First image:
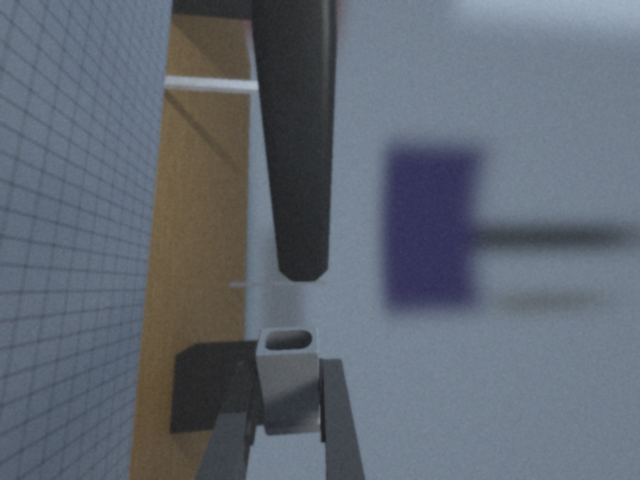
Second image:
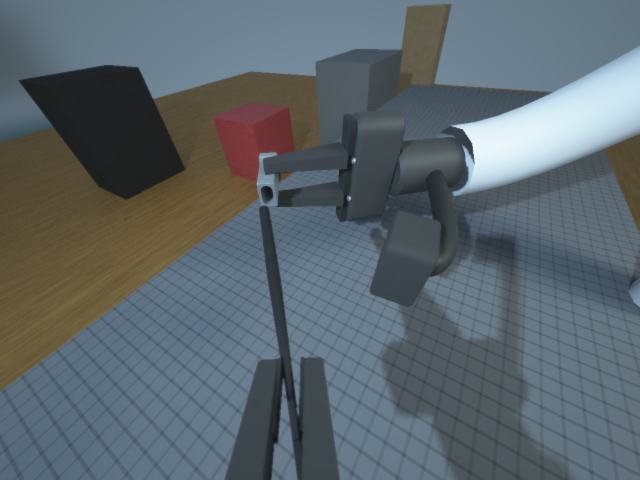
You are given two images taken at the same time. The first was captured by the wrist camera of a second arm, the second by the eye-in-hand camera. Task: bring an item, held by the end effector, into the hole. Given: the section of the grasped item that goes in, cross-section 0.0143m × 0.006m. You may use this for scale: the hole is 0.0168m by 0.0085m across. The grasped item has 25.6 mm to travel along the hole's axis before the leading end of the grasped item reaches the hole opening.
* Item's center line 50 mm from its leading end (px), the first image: [296, 73]
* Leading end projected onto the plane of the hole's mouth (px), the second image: [266, 188]
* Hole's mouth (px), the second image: [267, 195]
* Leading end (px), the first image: [303, 277]
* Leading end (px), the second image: [264, 210]
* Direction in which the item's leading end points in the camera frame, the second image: [-0.25, -0.69, 0.68]
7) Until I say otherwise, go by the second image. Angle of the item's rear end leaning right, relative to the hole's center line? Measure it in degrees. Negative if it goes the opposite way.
+8.3
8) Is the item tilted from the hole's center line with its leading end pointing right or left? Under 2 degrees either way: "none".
Left
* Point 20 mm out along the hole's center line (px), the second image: [265, 213]
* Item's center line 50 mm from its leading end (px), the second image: [273, 270]
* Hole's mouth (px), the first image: [288, 339]
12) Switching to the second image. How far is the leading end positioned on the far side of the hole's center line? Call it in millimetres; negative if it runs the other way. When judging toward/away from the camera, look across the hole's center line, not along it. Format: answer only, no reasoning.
-6.4
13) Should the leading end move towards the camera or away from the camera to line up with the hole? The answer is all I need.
Away
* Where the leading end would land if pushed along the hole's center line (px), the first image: [306, 340]
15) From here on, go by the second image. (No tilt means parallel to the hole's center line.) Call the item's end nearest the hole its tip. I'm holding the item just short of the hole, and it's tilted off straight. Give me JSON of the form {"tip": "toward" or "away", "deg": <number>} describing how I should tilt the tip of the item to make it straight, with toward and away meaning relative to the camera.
{"tip": "toward", "deg": 2.9}
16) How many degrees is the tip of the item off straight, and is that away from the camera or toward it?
2.9°, away from the camera
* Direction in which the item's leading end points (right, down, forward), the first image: [-0.02, 0.82, 0.58]
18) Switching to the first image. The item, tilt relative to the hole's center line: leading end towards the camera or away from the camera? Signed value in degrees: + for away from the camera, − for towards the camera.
+8.8
